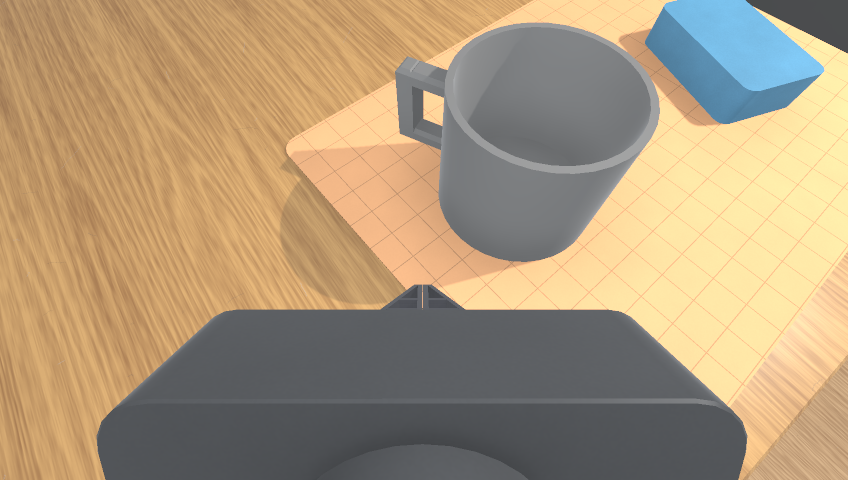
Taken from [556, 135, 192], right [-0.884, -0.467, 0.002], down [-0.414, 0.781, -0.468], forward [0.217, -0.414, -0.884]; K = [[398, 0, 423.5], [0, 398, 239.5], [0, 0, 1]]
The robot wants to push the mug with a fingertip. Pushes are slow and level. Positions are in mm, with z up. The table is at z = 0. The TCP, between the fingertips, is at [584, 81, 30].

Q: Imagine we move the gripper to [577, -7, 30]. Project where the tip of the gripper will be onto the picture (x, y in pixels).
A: [514, 155]

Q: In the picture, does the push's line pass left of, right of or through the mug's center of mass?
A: Through it

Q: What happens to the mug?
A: It slides along with almost no turn.

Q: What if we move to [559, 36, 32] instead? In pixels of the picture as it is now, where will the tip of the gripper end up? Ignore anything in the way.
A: [517, 233]

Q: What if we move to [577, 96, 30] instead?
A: [422, 329]
